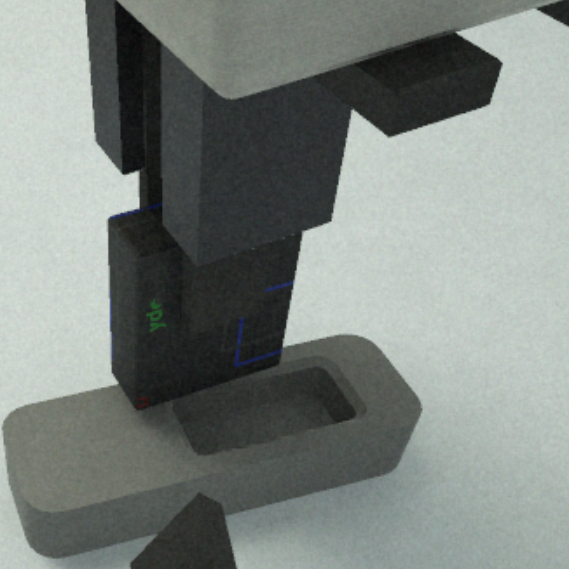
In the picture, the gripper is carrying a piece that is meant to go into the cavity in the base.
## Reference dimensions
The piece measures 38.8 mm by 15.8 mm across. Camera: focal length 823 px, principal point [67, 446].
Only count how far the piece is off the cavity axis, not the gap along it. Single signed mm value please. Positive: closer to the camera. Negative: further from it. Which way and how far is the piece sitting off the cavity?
-4.5
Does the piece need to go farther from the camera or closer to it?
Closer to the camera, by 4.5 mm.
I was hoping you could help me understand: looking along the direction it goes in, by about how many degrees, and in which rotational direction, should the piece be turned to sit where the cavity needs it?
5° clockwise
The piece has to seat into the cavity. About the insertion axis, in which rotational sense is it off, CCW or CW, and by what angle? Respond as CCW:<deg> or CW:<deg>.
CCW:5
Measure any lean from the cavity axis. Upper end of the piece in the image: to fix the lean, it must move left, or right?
right
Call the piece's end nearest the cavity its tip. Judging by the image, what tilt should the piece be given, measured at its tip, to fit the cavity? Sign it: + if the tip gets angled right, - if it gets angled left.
-2°
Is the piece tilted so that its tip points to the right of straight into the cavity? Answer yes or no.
yes
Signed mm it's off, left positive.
17.8 mm
